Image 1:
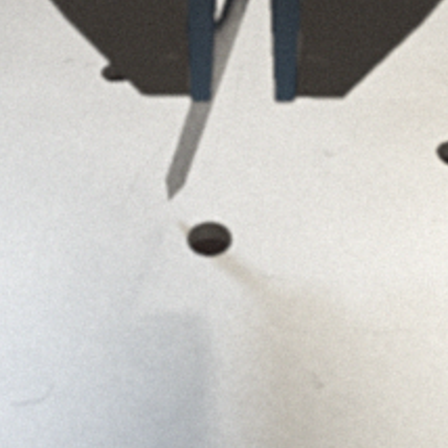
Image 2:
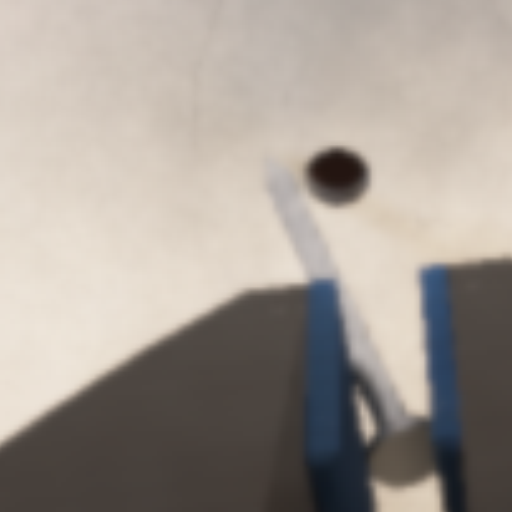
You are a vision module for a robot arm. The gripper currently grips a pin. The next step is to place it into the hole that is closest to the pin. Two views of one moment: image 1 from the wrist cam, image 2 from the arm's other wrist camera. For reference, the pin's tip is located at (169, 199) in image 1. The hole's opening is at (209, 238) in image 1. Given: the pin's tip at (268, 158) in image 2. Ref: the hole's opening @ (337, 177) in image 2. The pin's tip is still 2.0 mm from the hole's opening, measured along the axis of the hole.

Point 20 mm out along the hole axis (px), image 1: (206, 77)
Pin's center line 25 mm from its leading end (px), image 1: (230, 17)
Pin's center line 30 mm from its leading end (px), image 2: (402, 442)
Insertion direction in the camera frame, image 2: [-0.06, -0.61, 0.79]
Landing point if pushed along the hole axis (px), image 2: (269, 144)
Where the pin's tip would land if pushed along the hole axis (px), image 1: (169, 213)
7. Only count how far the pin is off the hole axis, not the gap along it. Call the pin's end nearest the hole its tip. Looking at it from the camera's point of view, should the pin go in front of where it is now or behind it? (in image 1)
front
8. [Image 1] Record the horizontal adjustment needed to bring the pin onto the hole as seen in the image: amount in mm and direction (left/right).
3.9 mm right
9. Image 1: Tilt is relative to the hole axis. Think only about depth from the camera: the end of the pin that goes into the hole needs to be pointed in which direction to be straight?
Toward the camera
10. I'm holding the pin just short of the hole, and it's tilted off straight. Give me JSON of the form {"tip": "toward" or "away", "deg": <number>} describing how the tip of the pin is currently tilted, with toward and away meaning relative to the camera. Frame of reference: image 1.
{"tip": "away", "deg": 8}
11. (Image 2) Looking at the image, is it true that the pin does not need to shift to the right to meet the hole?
No
